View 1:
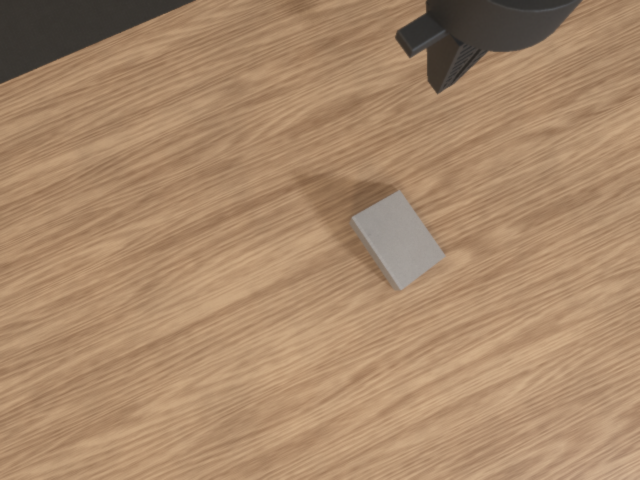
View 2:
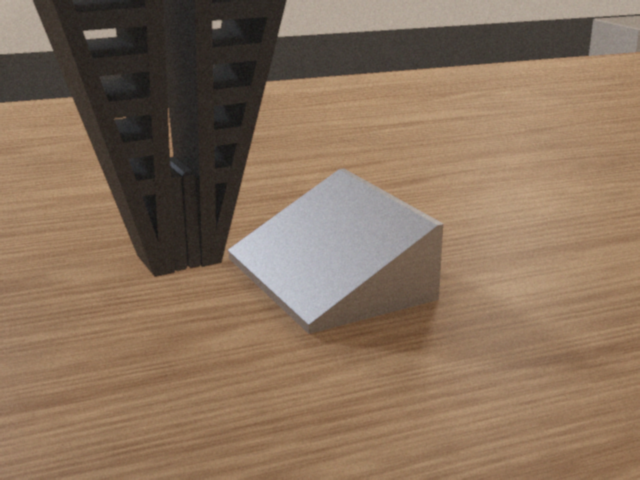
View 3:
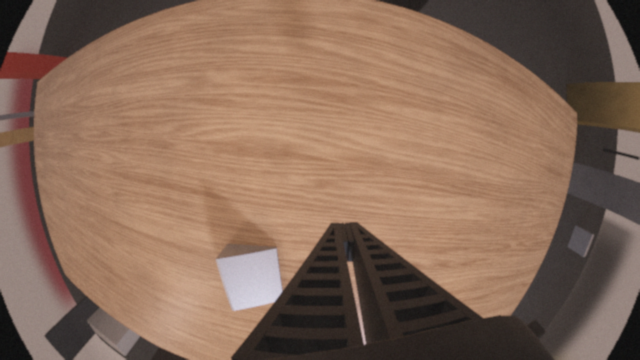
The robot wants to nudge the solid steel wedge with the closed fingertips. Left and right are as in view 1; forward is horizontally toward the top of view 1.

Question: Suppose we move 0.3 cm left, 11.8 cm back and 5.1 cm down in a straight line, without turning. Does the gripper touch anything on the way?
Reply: Yes.
